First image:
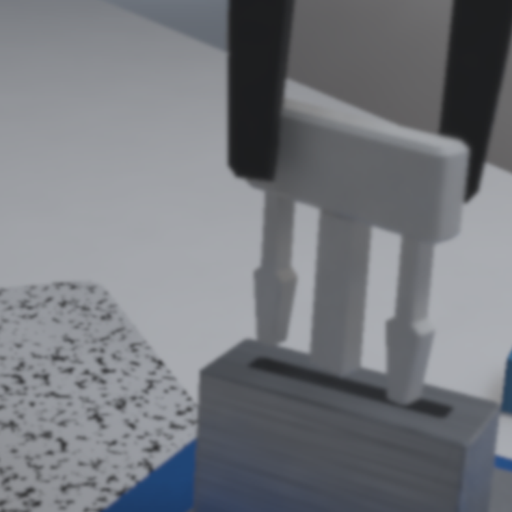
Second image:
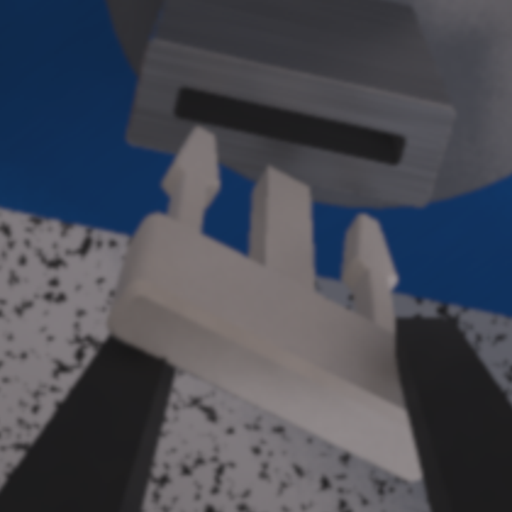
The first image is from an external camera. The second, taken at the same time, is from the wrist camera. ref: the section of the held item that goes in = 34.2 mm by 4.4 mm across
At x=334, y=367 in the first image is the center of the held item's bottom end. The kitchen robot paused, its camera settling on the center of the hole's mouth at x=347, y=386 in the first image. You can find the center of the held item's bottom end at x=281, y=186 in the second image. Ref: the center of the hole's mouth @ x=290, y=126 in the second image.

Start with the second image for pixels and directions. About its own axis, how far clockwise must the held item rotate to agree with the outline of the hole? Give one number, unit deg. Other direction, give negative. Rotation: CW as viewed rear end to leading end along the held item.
-17
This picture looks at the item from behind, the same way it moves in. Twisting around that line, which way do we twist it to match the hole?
Counterclockwise.
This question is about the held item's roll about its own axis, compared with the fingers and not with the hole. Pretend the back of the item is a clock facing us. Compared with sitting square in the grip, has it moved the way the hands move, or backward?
It has moved the way the hands move, 30°.
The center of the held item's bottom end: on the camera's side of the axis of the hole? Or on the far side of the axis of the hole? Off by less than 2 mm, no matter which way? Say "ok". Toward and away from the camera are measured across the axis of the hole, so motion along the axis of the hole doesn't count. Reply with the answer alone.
Far side
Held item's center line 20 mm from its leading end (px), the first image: x=343, y=247
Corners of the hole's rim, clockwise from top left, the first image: x=245, y=366, x=259, y=355, x=455, y=407, x=444, y=419
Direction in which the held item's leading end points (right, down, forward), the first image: [-0.05, 0.96, 0.26]
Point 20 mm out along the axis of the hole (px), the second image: x=291, y=198
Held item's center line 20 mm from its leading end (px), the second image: x=280, y=271
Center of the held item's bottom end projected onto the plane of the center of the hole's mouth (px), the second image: x=281, y=166
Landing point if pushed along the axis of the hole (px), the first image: x=332, y=401
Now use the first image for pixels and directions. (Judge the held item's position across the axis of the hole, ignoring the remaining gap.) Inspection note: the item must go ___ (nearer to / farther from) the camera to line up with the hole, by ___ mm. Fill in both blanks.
Farther from, 6.2 mm
